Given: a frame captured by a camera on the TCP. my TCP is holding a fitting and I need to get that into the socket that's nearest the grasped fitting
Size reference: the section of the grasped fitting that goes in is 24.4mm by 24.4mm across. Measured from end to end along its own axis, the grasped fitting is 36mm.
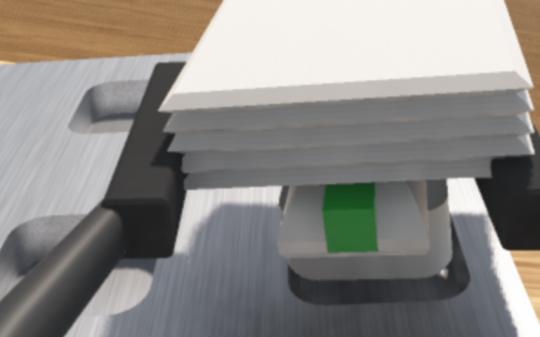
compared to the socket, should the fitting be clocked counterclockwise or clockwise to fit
counterclockwise

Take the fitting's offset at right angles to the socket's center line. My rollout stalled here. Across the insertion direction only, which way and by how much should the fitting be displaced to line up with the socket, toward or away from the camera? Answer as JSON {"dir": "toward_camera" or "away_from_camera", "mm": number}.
{"dir": "toward_camera", "mm": 2.4}

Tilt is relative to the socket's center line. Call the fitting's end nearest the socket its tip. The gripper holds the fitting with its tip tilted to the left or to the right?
The tip is tilted to the right.

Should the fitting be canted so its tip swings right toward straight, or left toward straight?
Left

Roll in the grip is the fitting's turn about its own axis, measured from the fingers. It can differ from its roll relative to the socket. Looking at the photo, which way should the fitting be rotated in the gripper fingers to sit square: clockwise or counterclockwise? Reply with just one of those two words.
counterclockwise

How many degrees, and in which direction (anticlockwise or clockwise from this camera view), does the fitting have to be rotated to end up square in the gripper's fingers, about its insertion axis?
7°, anticlockwise
